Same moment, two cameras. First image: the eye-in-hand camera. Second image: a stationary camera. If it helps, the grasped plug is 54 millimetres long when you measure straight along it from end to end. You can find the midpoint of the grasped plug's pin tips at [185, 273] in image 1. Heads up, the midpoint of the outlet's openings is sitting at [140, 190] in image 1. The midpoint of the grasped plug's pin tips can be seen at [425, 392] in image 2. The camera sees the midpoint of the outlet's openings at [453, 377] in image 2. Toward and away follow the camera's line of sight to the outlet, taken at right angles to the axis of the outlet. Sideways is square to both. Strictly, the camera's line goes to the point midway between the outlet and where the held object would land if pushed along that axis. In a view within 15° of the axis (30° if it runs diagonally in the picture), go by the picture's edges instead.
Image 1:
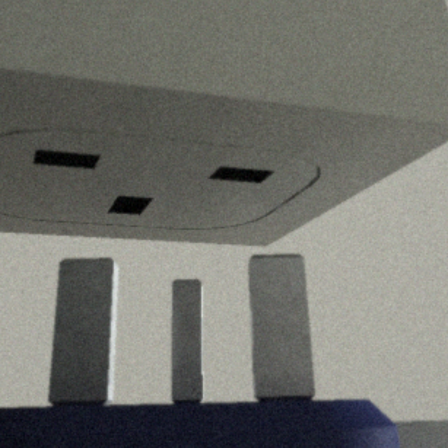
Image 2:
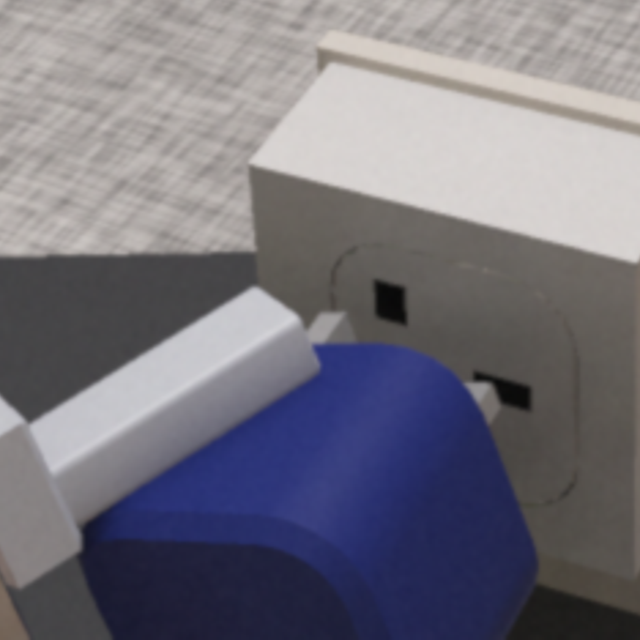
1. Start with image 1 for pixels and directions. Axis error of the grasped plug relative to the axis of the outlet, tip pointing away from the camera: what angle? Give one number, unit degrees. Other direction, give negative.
0
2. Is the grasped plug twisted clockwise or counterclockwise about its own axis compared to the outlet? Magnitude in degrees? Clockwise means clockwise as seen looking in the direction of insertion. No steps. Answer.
Counterclockwise, 18°
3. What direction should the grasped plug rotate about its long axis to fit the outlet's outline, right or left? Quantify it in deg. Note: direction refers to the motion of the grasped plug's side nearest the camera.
Right, 18°
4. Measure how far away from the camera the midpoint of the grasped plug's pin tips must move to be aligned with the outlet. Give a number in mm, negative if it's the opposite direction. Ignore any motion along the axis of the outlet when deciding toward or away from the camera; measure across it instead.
-2.3
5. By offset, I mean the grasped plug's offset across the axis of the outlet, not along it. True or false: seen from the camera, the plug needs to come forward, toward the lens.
True
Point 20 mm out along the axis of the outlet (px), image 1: [136, 347]
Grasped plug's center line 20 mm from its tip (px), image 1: [186, 444]
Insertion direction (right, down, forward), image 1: [-0.02, -0.90, 0.43]
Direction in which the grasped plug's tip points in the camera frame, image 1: [-0.02, -0.90, 0.43]
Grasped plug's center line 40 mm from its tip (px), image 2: [294, 588]
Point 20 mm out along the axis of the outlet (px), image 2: [394, 468]
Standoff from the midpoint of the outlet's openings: 10.7 mm
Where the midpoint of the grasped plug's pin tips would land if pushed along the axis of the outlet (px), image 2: [457, 344]
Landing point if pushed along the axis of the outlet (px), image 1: [185, 195]
